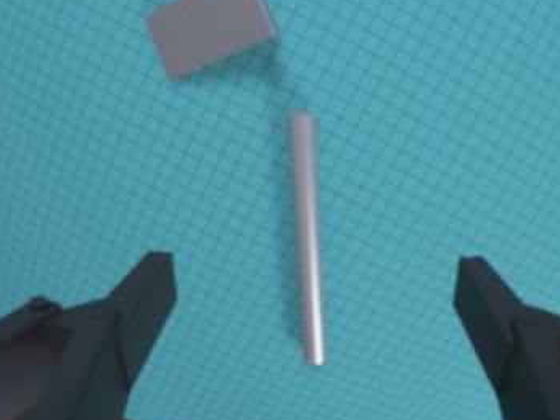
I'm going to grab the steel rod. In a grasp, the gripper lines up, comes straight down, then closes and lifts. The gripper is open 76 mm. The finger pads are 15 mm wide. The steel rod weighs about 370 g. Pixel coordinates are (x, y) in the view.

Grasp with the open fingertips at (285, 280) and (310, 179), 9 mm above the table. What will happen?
A finger hits the steel rod on the way in.
